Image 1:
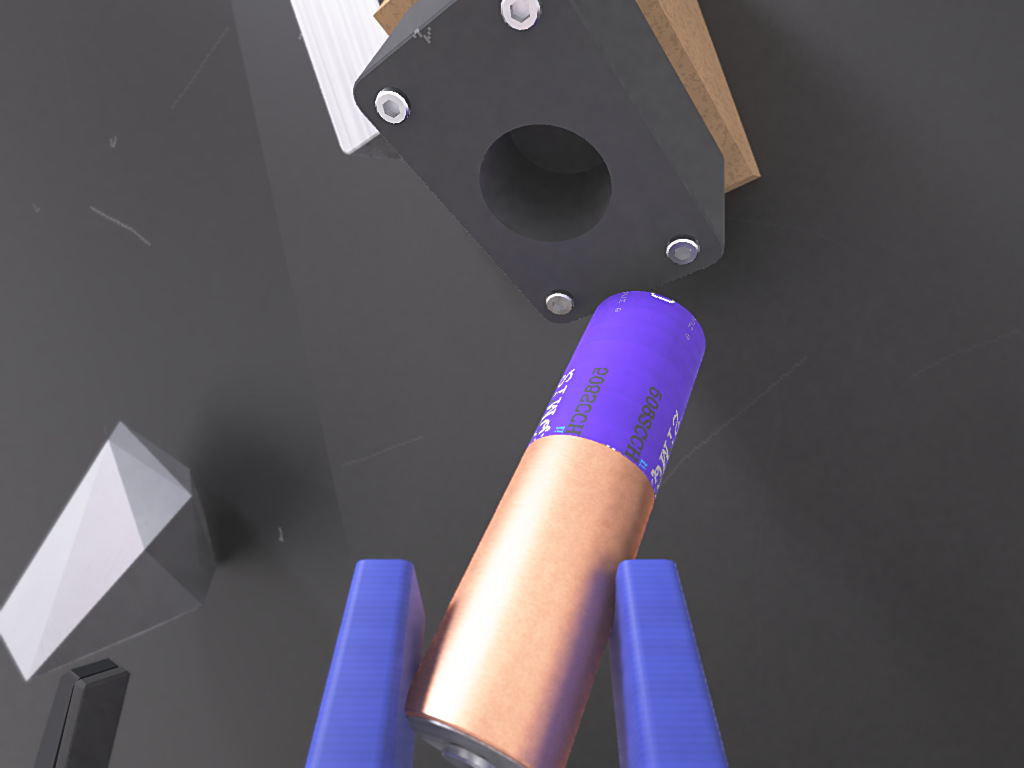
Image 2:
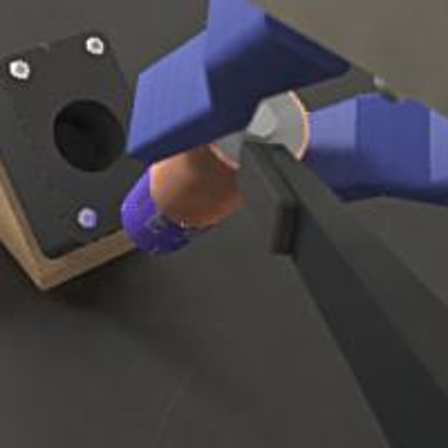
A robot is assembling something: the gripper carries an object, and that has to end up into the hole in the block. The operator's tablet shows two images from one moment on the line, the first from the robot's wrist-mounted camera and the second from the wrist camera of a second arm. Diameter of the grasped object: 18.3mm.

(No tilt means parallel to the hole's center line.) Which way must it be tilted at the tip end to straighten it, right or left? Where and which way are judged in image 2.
left
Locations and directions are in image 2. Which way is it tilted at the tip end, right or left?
right
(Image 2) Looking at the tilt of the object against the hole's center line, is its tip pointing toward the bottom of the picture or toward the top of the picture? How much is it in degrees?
1.1° down
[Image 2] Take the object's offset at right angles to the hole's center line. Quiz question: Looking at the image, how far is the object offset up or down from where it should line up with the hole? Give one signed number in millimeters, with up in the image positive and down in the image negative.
-22 mm
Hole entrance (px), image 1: (544,187)
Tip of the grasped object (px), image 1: (647,334)
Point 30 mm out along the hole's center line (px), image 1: (502,327)
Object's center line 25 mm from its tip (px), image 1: (597,456)
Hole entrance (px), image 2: (89,135)
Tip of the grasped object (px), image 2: (158,217)
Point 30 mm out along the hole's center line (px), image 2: (138,93)
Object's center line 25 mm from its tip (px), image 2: (187,189)
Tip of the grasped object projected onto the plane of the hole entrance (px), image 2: (143,224)
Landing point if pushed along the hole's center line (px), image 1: (651,298)
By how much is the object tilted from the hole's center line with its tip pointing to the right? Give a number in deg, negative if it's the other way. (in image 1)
+11.7
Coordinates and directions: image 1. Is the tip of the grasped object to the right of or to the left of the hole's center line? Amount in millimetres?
20 mm right
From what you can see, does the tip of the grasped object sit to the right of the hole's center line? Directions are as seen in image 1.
Yes
